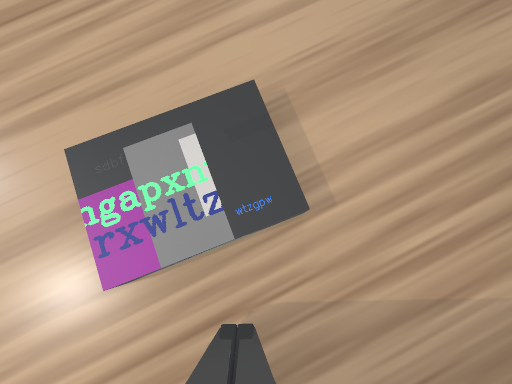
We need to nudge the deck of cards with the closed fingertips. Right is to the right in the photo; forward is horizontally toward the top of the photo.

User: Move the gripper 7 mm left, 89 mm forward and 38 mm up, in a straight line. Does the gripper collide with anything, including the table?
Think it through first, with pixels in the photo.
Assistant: Path of the gripper's tip: [238, 334] to [208, 74]
Height above the table: 9 mm to 47 mm
Nothing is in the way.
Answer: No

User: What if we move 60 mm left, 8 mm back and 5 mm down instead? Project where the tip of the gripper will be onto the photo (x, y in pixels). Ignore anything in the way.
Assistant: [95, 349]
